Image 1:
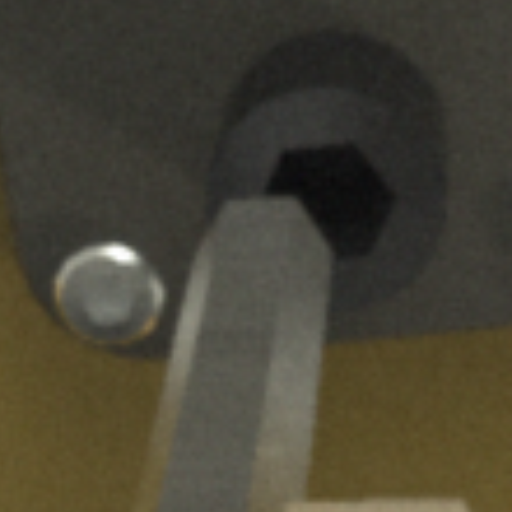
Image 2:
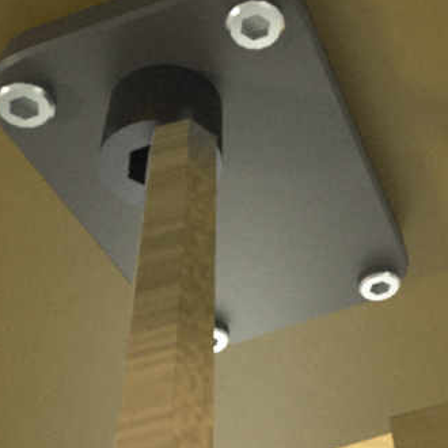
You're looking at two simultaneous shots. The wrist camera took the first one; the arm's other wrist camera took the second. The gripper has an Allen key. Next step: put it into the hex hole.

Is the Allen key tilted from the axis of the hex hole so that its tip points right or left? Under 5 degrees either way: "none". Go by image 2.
none

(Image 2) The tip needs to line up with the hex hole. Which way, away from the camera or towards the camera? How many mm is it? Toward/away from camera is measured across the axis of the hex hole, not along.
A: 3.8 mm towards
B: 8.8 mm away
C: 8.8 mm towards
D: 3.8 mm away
D

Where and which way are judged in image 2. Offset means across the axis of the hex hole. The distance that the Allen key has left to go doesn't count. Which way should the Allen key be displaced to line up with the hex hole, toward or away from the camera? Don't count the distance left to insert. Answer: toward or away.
away

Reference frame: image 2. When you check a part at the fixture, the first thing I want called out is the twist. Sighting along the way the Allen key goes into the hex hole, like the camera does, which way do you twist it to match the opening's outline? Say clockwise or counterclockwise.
counterclockwise

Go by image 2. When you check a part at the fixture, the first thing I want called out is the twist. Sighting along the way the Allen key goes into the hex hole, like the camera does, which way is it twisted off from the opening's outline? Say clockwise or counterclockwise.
clockwise
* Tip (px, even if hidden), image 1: (264,250)
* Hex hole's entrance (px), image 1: (326,203)
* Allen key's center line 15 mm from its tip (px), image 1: (243,372)
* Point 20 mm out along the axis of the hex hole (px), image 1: (305,365)
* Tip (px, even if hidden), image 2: (182,142)
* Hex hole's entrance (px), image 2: (160,166)
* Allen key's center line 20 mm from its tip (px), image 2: (171,306)
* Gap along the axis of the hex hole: 0.2 mm
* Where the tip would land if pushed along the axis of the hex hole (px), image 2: (183,141)
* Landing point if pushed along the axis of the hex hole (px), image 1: (264,249)
